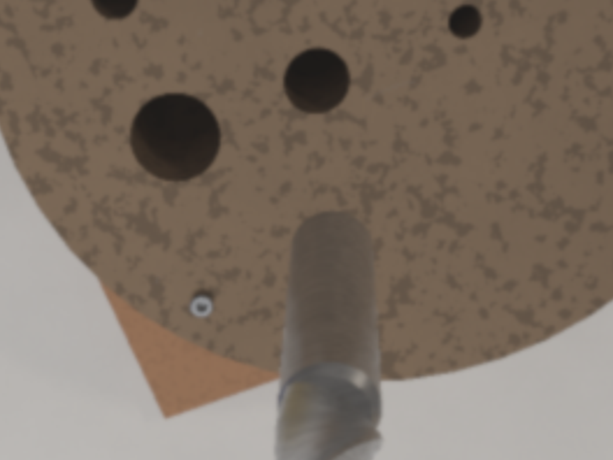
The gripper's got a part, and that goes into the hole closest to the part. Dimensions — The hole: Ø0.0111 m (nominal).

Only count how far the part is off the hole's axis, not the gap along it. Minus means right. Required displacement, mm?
-3 mm

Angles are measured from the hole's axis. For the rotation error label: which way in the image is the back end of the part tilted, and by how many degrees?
Left, 4.3°

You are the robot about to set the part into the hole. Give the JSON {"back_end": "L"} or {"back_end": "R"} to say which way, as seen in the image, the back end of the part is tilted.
{"back_end": "L"}

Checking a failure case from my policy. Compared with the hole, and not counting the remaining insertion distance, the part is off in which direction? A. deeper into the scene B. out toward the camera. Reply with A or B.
A

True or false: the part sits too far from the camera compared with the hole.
True
